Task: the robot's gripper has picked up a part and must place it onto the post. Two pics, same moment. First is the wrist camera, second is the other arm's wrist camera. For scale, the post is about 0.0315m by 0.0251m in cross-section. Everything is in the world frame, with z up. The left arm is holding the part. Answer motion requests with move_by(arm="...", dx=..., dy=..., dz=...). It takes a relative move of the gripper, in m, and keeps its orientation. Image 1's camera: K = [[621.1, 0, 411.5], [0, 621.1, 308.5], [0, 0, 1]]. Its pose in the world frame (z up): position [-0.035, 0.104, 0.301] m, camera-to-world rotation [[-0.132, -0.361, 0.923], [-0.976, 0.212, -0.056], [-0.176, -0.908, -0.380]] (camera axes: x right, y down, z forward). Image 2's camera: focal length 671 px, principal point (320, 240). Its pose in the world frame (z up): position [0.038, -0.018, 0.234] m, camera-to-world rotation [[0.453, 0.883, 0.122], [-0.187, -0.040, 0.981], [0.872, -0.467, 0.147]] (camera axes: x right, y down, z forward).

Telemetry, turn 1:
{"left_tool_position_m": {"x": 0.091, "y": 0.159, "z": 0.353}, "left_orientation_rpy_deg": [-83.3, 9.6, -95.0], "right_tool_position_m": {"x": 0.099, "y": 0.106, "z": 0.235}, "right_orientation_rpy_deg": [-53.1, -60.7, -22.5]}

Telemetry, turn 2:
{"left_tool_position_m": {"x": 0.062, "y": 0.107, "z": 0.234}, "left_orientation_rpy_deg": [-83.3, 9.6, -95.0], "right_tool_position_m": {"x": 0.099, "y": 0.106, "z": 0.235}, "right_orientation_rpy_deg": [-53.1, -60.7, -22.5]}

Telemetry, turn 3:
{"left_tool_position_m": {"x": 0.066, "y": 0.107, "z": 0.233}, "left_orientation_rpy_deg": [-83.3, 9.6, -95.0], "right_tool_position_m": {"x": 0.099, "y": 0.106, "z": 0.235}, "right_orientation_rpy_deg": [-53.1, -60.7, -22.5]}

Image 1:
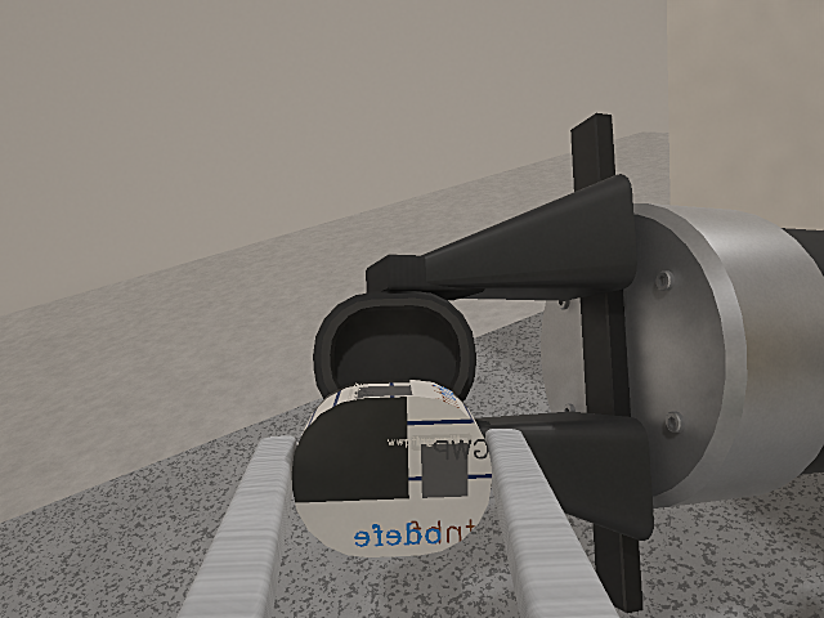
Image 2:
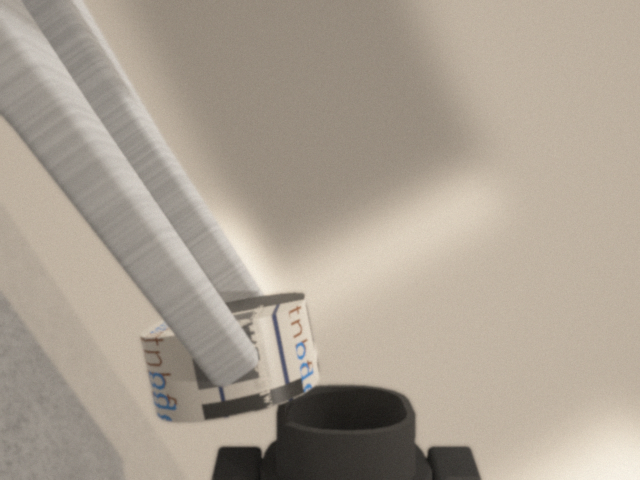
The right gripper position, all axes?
{"x": 0.099, "y": 0.106, "z": 0.235}
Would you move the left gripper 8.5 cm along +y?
move_by(arm="left", dx=0.000, dy=0.085, dz=0.000)
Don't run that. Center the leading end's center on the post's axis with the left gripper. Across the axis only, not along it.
move_by(arm="left", dx=0.009, dy=-0.005, dz=0.017)
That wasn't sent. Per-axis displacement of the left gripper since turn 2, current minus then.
{"x": 0.004, "y": 0.000, "z": -0.001}
